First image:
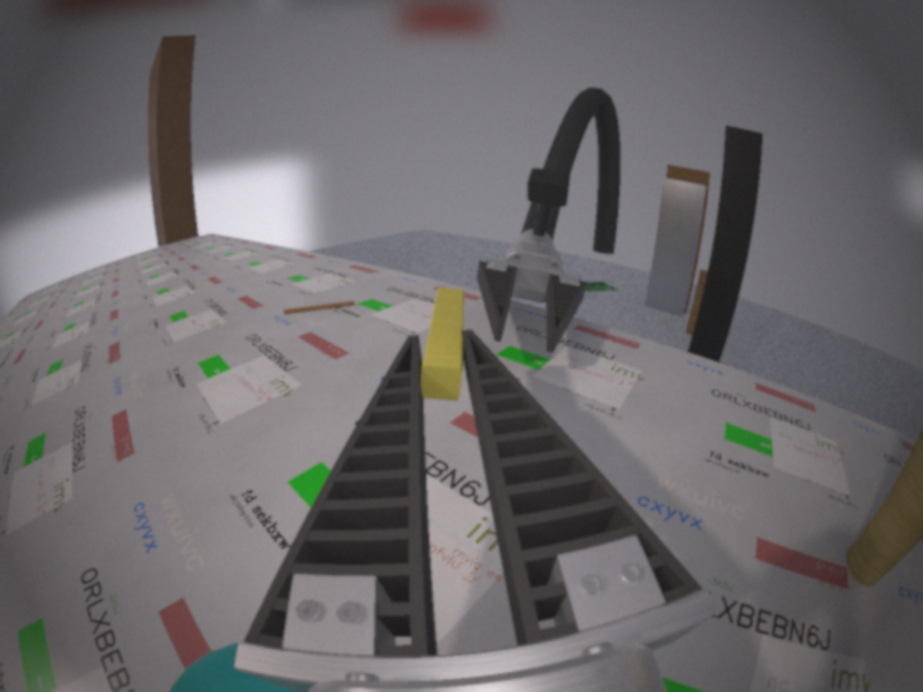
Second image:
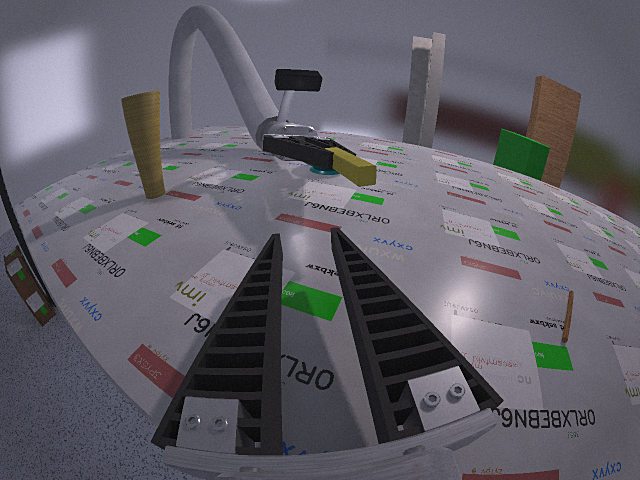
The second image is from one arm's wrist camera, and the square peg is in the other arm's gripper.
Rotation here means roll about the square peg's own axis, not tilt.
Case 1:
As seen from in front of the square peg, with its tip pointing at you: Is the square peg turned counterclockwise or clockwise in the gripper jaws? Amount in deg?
10 degrees counterclockwise
